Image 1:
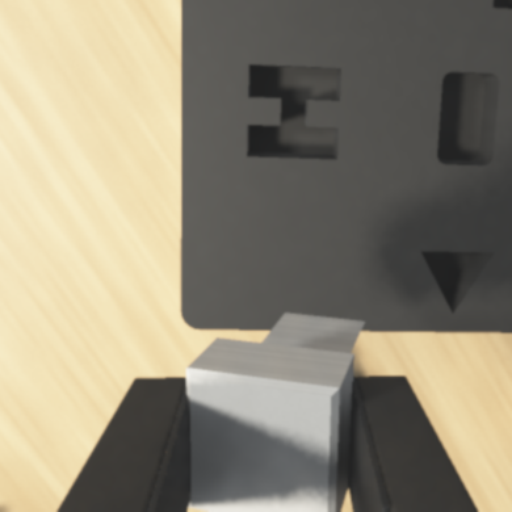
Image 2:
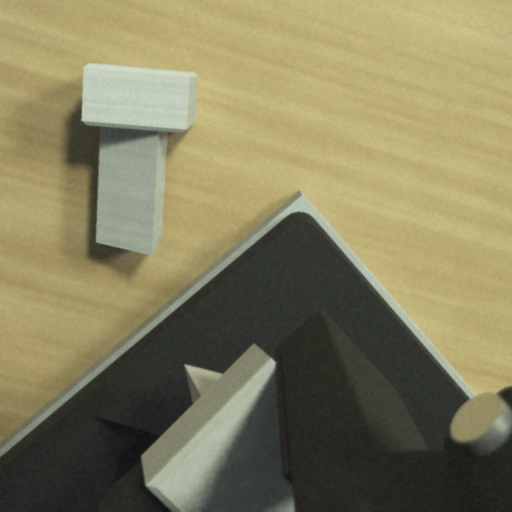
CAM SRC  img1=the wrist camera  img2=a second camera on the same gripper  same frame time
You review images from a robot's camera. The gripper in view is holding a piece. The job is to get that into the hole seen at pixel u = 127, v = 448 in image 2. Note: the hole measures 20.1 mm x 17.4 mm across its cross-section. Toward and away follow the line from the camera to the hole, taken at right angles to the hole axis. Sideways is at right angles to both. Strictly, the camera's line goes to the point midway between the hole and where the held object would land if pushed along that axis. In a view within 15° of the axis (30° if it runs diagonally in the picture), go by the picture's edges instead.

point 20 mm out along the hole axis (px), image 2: [111, 496]

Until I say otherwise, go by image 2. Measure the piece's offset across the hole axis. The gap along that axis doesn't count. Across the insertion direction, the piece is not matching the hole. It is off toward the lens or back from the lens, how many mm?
Toward the lens, 33.9 mm.

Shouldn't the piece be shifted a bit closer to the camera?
No
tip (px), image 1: [323, 339]
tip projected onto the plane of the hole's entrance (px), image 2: [225, 337]

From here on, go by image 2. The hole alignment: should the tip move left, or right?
left
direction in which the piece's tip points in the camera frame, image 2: [-0.29, 0.03, 0.96]

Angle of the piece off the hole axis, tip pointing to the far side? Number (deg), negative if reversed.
14
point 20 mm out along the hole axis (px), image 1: [478, 297]
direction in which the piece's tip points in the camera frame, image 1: [0.22, -0.17, 0.96]

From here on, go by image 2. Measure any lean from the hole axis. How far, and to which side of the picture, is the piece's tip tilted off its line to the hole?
9° to the left

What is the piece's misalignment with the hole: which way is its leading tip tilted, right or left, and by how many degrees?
Left, 9 degrees
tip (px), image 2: [218, 399]
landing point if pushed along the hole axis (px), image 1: [315, 291]
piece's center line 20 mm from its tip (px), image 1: [299, 381]
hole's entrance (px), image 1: [456, 272]
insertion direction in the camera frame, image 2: [-0.08, -0.18, 0.98]

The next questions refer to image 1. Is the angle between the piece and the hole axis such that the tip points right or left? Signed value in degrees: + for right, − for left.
15

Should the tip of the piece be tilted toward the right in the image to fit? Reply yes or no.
no
